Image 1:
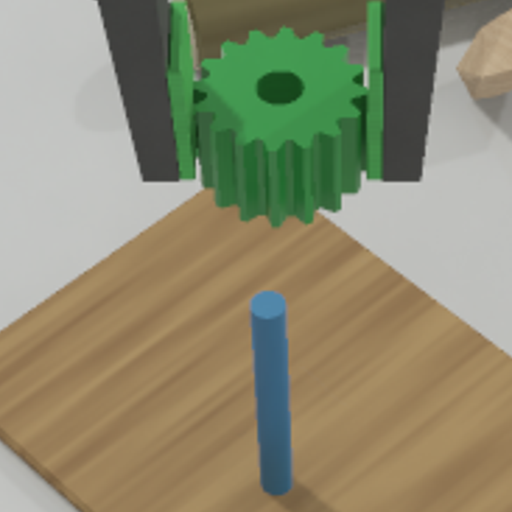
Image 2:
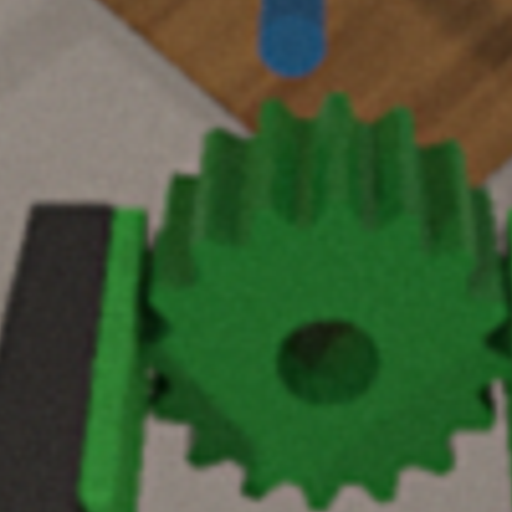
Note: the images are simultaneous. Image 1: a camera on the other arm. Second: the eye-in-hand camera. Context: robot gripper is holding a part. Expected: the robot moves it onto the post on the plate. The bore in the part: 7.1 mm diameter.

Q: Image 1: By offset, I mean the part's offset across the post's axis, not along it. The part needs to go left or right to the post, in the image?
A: Left

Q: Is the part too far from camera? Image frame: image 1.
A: No

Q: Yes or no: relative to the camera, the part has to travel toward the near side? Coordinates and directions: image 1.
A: No

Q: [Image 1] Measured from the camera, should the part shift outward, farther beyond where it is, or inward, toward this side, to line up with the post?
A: Outward
